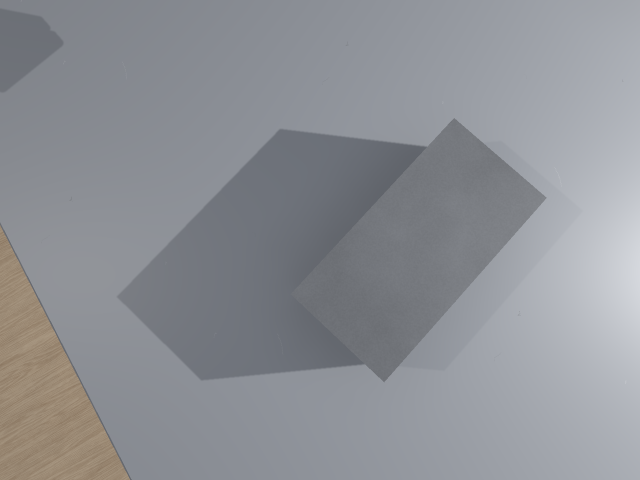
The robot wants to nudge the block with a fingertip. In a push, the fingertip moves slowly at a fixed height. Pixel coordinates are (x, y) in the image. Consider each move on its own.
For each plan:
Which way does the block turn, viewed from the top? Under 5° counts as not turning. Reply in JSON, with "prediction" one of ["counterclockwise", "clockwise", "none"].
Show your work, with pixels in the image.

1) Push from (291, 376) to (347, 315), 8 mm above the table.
Center of mass: (410, 249)
The line of the push goes through the center of mass.
That leaves almost no lever to turn it.
Answer: {"prediction": "none"}

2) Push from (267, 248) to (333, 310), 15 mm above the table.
Center of mass: (410, 249)
Looking along the push, its line passes 48 mm right of the center of mass.
Pushing on the right turns it counterclockwise.
Answer: {"prediction": "counterclockwise"}

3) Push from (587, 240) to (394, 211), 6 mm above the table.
Center of mass: (410, 249)
Looking along the push, its line passes 20 mm right of the center of mass.
Pushing on the right turns it counterclockwise.
Answer: {"prediction": "counterclockwise"}

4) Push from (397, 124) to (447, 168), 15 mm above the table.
Center of mass: (410, 249)
Looking along the push, its line passes 45 mm left of the center of mass.
Pushing on the left turns it clockwise.
Answer: {"prediction": "clockwise"}

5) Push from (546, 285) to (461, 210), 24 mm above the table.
Center of mass: (410, 249)
Looking along the push, its line passes 30 mm right of the center of mass.
Pushing on the right turns it counterclockwise.
Answer: {"prediction": "counterclockwise"}
